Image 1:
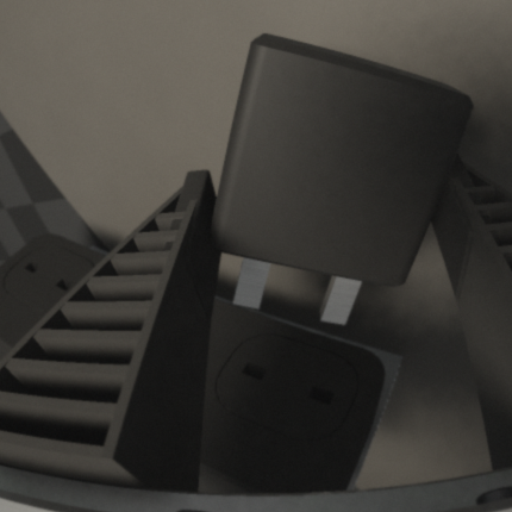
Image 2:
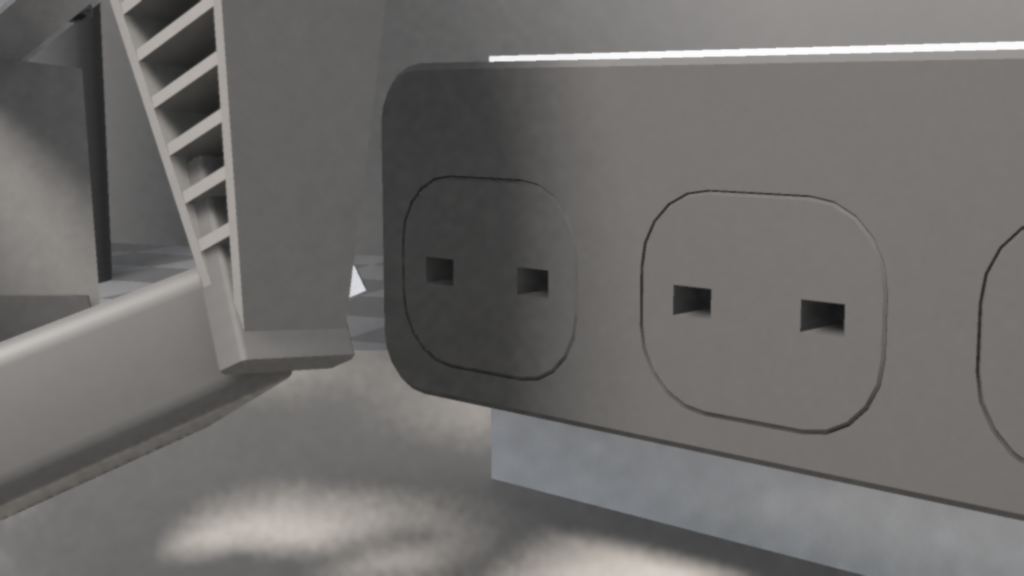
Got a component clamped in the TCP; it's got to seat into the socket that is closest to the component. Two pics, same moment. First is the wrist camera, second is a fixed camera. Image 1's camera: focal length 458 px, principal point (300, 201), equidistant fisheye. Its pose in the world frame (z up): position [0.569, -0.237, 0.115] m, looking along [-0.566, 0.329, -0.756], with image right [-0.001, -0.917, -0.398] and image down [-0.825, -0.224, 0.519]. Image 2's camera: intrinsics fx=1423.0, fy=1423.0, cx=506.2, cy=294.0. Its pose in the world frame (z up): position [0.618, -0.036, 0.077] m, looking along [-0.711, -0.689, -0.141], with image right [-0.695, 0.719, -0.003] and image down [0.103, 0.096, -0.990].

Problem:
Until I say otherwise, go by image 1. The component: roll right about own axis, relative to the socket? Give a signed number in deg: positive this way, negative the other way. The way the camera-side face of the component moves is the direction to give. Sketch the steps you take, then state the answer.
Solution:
Across its leading end, its midline runs from (233, 300) to (343, 321)
Matched to the socket, that would run from (240, 288) to (341, 334)
So it's rolled about 24° right
Answer: 24
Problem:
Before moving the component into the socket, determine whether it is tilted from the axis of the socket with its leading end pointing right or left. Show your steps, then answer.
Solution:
Leading end at (289, 311)
50 mm back along its center line: (348, 118)
If it were straight, that would be at (285, 126)
The difference has a component of 66.7 px right
At about 5.13 px/mm, that's 66.7 / 5.13 = 13.0 mm
Its back end leans asin(13.0 / 50) = 15° that way, so its leading end points left
Answer: Left
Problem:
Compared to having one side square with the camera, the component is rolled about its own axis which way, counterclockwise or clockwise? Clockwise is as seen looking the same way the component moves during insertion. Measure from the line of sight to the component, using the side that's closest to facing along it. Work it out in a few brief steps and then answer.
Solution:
Across its leading end, its midline runs from (233, 300) to (343, 321)
Square to the camera, that would run from (235, 294) to (343, 327)
So it's rolled about 11° counterclockwise
Answer: Counterclockwise
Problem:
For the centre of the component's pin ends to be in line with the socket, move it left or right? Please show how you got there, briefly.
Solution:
Leading end at (289, 311), socket at (287, 383)
Gap along the axis ≈ 32.8 mm
Pushed straight in, it lands at (291, 382)
Its miss has a component of 4.3 px right
Scale that way ≈ 3.33 px/mm
Offset = 4.3 / 3.33 = 1.3 mm
Answer: Left
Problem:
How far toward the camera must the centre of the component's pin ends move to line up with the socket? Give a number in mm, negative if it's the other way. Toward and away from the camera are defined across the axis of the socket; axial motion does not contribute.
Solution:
0.2
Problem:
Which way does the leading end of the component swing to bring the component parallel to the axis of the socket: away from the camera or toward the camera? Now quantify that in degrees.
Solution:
10 degrees away
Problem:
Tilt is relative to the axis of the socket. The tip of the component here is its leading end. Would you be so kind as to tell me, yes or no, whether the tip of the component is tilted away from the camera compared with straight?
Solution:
No
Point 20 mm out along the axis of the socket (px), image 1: (285, 343)
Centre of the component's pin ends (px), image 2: (327, 301)
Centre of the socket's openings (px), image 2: (484, 276)
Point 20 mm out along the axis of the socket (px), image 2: (395, 288)
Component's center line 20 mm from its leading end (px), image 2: (211, 350)
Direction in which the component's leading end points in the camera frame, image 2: [0.77, -0.35, 0.53]
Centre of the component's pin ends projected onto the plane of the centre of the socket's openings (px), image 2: (480, 280)
